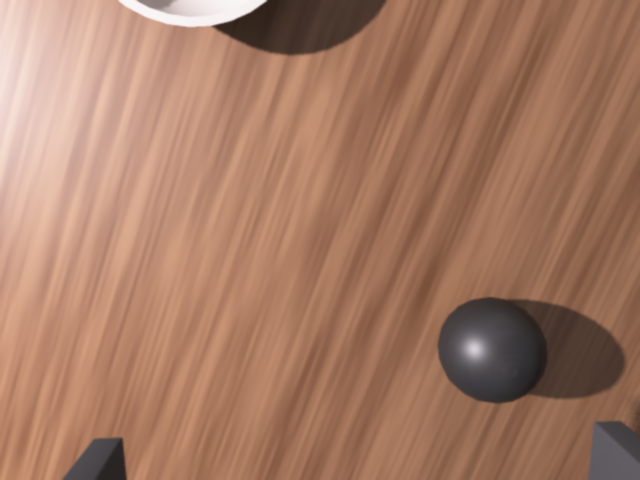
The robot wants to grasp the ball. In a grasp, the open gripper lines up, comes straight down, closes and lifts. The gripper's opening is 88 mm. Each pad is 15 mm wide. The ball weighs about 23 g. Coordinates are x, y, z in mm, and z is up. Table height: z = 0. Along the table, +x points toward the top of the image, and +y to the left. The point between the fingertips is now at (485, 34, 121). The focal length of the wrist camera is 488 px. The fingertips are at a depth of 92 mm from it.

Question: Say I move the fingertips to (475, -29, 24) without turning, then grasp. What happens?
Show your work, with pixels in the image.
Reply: Open fingertips: (379, 330) and (601, 324)
Their height above the table: 24 mm
Way in: clear.
The fingers overlap it by 17 mm from their tips.
Width at the pads: 39 mm
Once gripped, the pads press on it about 15° from head-on.
Weight: about 23 g
Center of mass: (490, 349), 11 mm horizontally from the middle of where it's gripped
The pads can hold that.
Answer: It's held firmly, and lifts cleanly.
